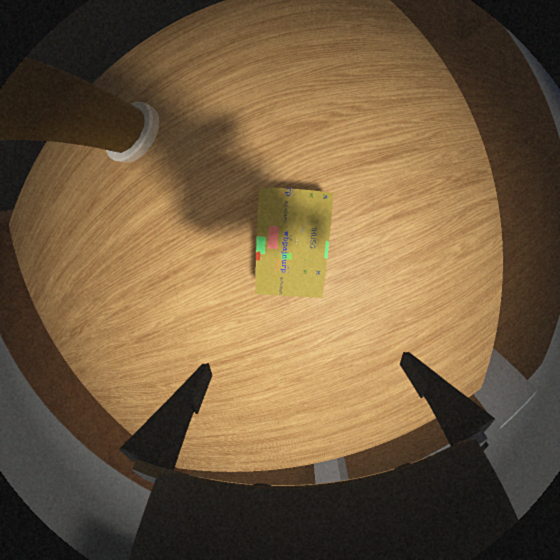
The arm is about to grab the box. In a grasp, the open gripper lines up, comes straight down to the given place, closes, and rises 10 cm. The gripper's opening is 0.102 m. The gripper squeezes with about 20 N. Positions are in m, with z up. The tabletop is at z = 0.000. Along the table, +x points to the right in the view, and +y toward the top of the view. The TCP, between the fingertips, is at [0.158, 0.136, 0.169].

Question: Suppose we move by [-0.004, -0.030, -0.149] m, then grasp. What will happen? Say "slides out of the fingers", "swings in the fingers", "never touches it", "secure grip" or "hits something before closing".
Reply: never touches it

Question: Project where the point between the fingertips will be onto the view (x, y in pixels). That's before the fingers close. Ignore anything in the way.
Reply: [290, 301]

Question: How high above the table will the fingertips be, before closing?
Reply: 0.020 m

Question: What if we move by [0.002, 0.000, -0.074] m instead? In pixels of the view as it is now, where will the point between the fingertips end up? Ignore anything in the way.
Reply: [302, 305]

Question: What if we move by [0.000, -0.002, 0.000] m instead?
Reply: [309, 372]
